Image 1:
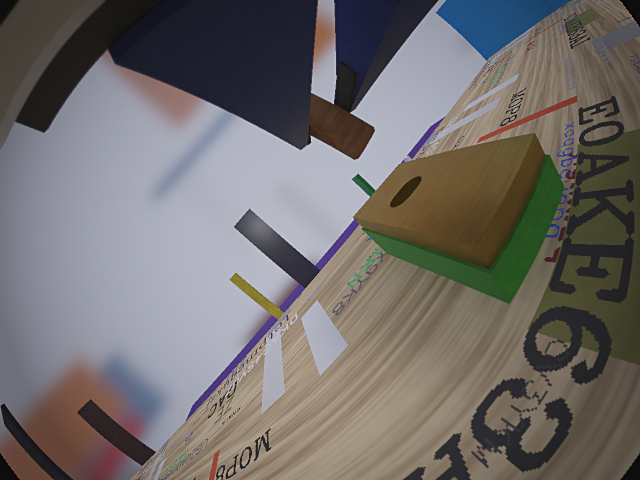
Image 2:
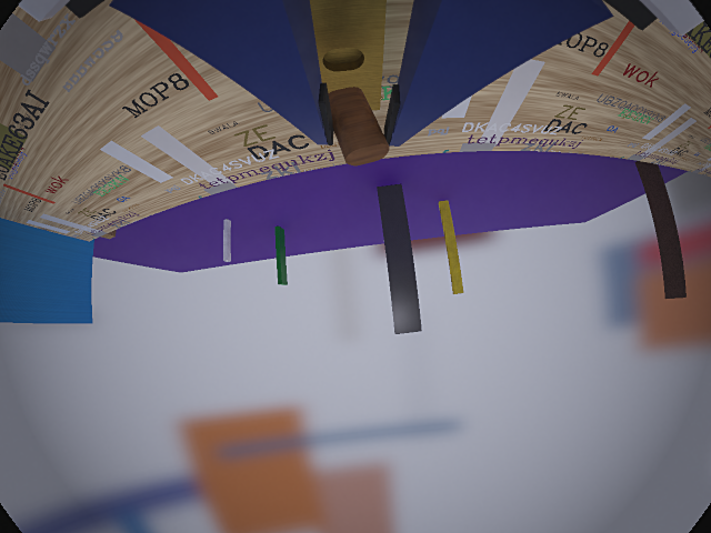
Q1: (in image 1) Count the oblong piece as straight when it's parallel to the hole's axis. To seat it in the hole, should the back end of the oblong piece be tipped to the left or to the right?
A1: right
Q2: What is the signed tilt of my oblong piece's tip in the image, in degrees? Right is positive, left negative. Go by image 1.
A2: 14°
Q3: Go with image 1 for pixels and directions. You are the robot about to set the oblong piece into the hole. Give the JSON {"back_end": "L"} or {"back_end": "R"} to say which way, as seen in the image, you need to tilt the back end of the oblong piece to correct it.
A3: {"back_end": "R"}
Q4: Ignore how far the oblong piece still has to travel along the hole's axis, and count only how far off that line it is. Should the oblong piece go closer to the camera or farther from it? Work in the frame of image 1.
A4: Closer
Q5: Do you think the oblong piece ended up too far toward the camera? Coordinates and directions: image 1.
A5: No
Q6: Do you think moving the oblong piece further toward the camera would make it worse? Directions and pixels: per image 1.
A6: No
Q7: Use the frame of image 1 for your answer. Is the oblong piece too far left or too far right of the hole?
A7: right
